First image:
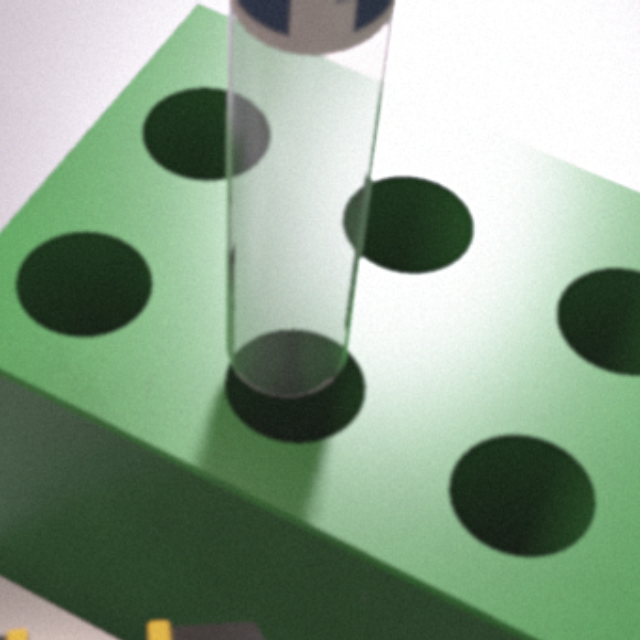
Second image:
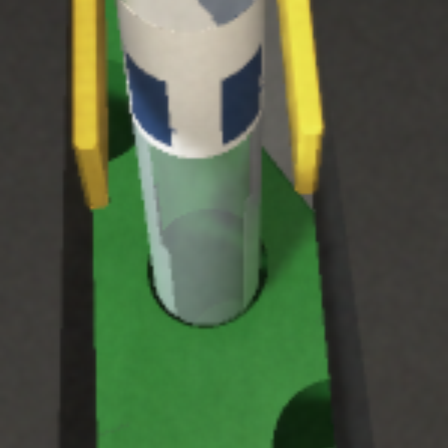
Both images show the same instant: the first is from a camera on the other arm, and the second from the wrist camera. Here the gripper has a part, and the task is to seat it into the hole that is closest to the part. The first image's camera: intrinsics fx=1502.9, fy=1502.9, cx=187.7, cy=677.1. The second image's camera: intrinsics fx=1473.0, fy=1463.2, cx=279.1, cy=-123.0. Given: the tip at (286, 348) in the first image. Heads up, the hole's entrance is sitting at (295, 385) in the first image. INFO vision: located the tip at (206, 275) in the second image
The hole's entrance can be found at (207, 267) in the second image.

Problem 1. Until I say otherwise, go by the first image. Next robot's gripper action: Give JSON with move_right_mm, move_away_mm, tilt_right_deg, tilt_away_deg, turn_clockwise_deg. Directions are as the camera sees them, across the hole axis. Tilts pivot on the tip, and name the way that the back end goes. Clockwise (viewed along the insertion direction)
{"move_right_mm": 1.6, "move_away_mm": -2.0, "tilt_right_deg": 1, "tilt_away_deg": 6, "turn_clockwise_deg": 0}
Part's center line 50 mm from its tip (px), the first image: (310, 27)
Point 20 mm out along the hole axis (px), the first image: (310, 271)
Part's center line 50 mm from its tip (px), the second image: (197, 114)
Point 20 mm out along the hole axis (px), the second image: (193, 222)
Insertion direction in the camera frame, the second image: [0.05, 0.52, 0.85]
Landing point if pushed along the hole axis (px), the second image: (209, 284)
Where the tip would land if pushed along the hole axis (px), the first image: (284, 370)
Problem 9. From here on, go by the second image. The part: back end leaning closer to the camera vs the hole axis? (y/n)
No
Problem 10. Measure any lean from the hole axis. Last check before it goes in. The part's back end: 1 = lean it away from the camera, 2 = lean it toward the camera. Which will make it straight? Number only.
2
